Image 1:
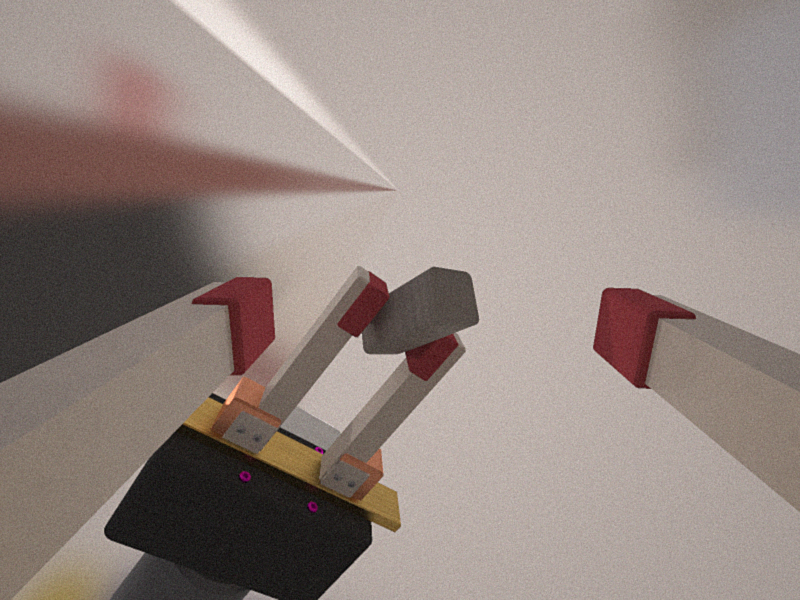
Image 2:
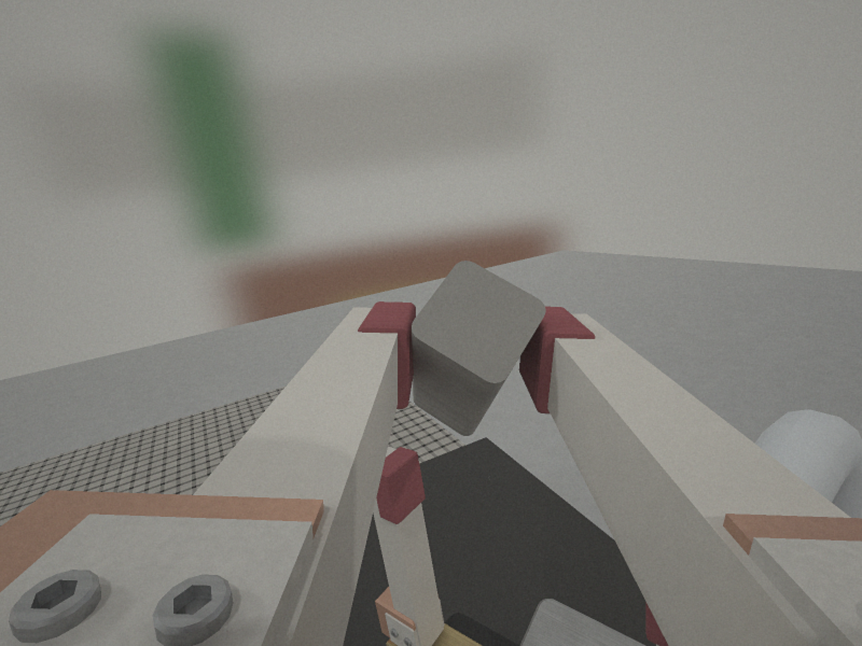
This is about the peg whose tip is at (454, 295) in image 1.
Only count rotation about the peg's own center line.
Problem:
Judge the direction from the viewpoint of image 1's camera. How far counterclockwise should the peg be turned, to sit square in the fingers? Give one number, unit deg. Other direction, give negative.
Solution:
-31.2
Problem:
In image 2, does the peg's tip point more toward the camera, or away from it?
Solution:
Away
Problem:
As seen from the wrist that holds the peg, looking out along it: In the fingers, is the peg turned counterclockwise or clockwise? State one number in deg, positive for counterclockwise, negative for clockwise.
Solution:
-31.2
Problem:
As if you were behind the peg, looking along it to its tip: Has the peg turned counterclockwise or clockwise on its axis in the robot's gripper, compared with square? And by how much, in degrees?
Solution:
Clockwise, 31.2°
